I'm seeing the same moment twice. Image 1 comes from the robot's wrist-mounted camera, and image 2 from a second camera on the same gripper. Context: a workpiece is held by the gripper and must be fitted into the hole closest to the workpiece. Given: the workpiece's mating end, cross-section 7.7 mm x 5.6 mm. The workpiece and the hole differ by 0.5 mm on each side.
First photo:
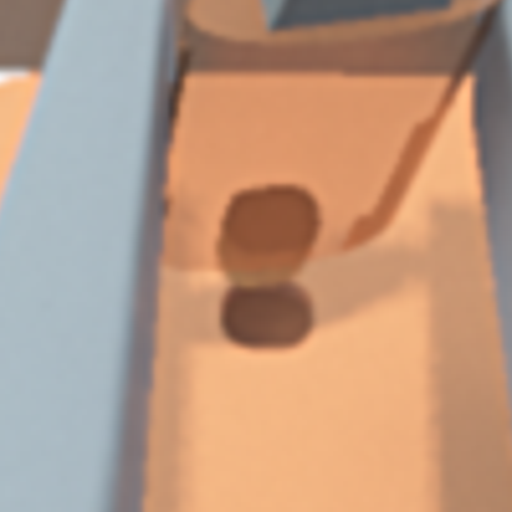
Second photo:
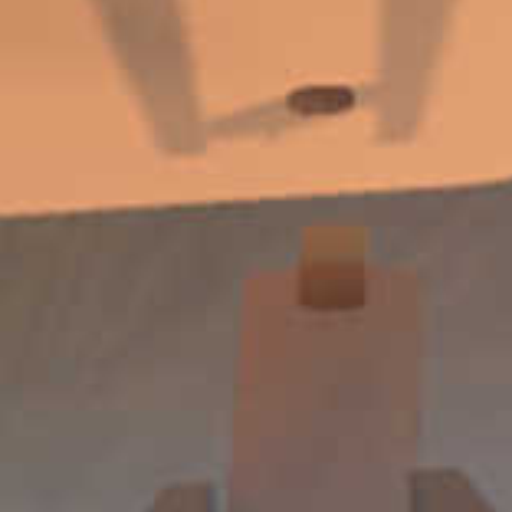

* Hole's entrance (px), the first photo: (267, 314)
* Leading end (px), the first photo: (260, 253)
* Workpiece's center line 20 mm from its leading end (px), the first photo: (291, 166)
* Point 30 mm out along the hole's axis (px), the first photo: (263, 205)
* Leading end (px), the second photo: (334, 234)
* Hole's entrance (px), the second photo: (319, 100)
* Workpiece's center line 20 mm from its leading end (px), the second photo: (326, 395)
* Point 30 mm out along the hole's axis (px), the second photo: (339, 321)
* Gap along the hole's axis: 18.9 mm
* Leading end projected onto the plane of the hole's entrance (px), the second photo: (322, 98)
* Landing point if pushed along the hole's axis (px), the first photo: (263, 317)
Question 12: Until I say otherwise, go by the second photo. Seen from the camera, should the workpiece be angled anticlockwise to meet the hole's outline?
No
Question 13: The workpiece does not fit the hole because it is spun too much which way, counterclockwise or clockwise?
counterclockwise
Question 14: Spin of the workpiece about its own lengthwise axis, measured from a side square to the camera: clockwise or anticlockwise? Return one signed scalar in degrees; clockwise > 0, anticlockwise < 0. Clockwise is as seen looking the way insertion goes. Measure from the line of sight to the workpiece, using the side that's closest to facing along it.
-13
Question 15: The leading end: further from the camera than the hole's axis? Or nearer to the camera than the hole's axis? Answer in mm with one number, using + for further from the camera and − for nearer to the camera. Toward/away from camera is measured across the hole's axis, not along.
-0.3
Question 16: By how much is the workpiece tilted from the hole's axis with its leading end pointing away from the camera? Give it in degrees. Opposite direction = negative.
-1
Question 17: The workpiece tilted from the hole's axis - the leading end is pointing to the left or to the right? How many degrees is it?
7° right
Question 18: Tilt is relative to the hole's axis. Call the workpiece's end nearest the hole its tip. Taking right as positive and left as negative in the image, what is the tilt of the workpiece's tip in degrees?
7°
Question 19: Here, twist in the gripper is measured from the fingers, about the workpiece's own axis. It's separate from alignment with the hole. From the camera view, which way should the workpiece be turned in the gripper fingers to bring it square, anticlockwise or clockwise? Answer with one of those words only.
clockwise
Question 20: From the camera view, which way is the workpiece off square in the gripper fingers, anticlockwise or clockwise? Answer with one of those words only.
anticlockwise
